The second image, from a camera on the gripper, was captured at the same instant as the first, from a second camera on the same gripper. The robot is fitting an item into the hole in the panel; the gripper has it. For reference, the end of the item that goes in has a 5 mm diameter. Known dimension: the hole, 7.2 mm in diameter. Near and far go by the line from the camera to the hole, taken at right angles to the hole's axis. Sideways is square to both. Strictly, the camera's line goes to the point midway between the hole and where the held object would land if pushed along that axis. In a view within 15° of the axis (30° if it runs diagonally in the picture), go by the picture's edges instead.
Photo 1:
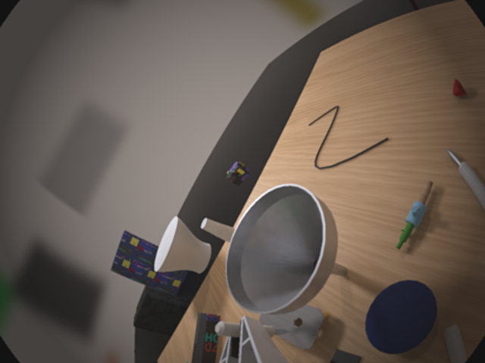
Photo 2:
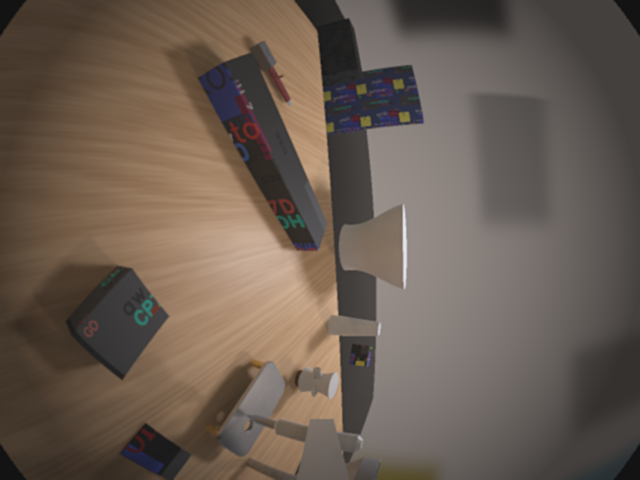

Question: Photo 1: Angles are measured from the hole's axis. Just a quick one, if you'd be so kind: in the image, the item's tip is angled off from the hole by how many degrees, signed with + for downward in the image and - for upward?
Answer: +2°
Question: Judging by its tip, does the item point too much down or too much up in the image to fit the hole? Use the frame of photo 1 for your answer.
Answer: down
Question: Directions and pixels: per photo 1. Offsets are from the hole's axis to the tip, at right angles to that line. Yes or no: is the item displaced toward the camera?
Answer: No
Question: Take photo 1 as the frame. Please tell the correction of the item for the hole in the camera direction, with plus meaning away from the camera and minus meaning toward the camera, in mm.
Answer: -8 mm
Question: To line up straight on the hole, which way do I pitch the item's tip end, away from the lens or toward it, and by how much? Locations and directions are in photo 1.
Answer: Away from the lens, 2°
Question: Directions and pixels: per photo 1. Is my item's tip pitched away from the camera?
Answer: No.
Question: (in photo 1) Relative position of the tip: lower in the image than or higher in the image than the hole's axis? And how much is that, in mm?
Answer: lower, 7 mm
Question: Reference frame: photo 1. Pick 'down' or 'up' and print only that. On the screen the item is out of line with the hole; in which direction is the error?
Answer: down
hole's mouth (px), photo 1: x=297, y=322
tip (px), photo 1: x=289, y=331
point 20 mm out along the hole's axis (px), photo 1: x=280, y=323
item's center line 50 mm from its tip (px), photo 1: x=235, y=330
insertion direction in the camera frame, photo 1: [0.79, 0.47, 0.39]
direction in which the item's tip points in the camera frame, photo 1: [0.81, 0.48, 0.34]
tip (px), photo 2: x=246, y=415
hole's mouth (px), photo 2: x=248, y=426
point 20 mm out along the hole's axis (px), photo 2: x=278, y=438
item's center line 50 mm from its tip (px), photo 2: x=334, y=440
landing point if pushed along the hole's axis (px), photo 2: x=245, y=414
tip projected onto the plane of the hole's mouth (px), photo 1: x=290, y=331
